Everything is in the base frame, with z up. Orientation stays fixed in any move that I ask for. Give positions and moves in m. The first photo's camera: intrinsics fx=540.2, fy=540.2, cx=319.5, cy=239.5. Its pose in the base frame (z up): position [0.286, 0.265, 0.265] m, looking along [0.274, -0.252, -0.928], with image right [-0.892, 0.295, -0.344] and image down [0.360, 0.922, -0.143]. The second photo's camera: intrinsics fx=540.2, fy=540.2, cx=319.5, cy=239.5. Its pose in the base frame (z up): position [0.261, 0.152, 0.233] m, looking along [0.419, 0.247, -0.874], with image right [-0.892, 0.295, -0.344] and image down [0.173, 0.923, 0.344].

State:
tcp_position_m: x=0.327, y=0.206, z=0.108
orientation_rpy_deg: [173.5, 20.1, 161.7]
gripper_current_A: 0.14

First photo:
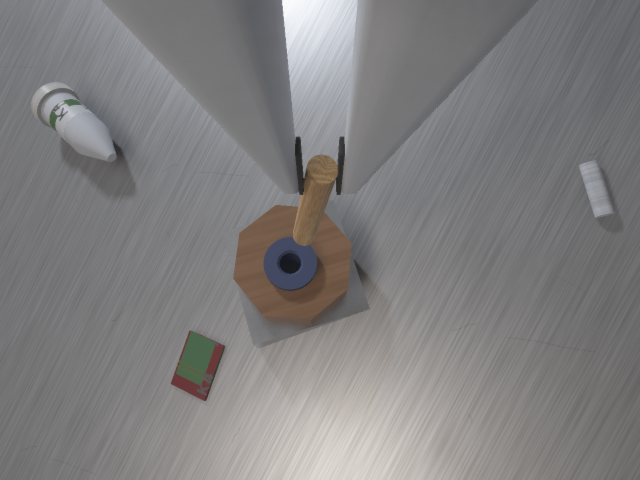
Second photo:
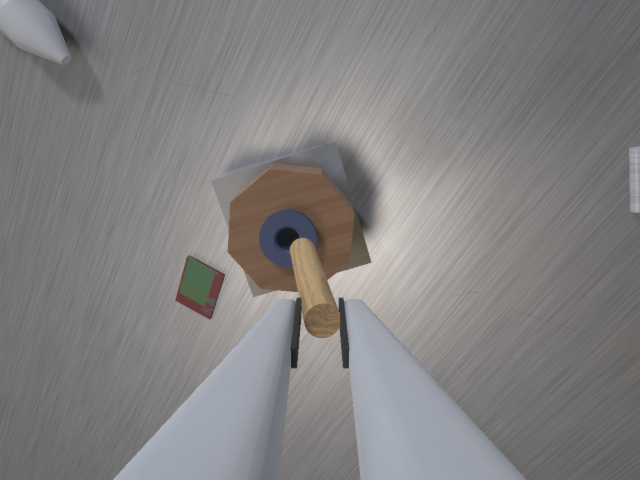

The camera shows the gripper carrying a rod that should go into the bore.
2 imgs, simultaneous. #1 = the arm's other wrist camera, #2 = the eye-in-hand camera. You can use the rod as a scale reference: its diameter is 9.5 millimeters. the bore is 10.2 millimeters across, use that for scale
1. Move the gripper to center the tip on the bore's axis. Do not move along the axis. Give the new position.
x=0.335, y=0.208, z=0.111
